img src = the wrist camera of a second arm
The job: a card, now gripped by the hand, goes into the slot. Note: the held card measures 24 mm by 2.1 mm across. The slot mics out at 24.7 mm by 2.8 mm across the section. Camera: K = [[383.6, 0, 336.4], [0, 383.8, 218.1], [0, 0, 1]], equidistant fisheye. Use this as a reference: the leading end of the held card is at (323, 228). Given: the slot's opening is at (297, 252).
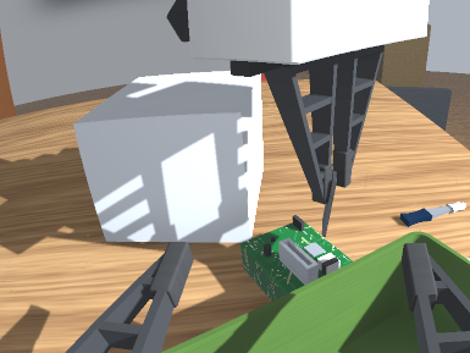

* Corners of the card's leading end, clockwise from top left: (322, 220), (325, 220), (325, 237), (321, 236)
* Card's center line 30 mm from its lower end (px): (333, 178)
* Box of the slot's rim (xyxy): [283, 240, 312, 265]
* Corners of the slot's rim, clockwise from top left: (283, 242), (287, 240), (312, 263), (308, 265)
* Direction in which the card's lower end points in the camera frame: [-0.19, 0.92, 0.35]
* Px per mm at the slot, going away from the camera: 1.1
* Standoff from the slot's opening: 0.0092 m
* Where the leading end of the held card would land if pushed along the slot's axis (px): (323, 240)
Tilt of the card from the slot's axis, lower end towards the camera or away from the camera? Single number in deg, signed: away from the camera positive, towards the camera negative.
-13
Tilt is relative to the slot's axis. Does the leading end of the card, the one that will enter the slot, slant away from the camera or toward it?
toward
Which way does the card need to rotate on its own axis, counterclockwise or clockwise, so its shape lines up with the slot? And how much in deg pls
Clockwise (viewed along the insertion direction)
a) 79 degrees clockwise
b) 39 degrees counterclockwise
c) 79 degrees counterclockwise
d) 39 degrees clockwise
b
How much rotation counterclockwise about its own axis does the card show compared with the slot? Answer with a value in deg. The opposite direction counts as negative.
-39
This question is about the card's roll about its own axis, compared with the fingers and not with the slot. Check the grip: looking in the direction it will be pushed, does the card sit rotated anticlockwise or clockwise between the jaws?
It sits rotated anticlockwise between the jaws.
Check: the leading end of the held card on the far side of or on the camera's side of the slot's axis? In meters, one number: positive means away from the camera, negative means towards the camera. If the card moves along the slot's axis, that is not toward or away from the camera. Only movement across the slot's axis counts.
0.0112
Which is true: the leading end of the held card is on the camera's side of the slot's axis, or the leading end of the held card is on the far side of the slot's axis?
Far side
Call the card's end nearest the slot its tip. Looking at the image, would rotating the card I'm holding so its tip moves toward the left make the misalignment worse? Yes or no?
Yes
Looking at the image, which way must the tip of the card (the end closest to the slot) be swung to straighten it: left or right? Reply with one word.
right
